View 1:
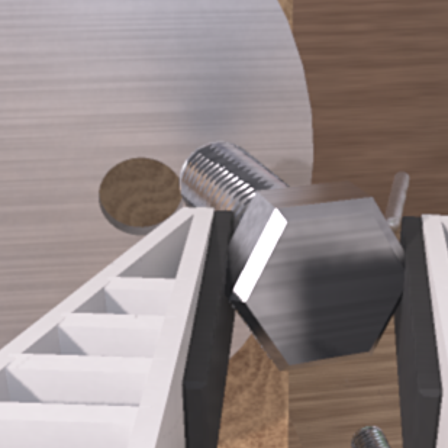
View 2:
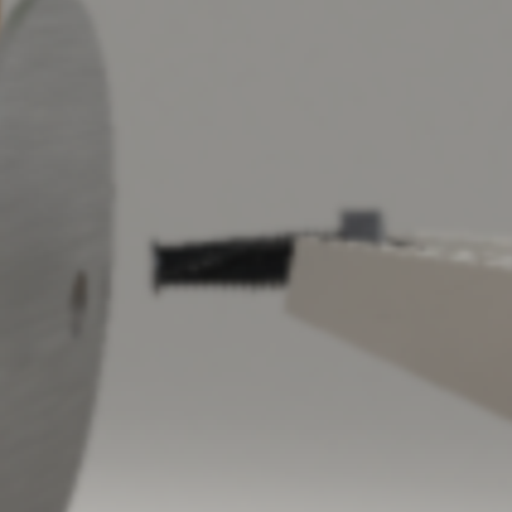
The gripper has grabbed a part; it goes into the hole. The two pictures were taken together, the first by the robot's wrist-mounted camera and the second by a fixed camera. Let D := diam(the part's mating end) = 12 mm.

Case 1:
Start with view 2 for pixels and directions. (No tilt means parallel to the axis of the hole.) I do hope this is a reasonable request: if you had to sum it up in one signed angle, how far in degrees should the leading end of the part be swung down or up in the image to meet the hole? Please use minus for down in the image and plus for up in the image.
+8°
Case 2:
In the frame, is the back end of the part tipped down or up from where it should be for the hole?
up
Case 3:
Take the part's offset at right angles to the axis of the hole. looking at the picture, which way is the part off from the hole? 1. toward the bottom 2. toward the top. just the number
2
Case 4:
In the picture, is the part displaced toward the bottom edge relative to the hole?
No
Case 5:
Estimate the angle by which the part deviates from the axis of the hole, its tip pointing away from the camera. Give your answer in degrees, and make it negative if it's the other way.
-10
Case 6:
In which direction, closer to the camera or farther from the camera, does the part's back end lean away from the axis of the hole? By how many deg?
Farther, 10°
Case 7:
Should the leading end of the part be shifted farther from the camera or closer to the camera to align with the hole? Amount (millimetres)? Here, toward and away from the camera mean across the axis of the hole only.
Closer, 10.0 mm
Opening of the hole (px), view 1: (141, 197)
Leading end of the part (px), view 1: (217, 180)
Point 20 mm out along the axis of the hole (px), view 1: (144, 254)
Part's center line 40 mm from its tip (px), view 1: (311, 271)
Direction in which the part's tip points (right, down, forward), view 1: [-0.34, -0.33, 0.88]
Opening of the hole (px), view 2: (78, 304)
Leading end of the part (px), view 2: (152, 267)
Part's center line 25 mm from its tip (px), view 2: (279, 261)
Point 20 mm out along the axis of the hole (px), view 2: (179, 313)
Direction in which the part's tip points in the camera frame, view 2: [-1.00, 0.05, -0.04]
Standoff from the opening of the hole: 11.7 mm
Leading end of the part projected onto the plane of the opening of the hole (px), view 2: (94, 261)
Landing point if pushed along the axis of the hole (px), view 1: (211, 150)
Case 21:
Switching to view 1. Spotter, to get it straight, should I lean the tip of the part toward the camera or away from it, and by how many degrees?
Toward the camera, 6°
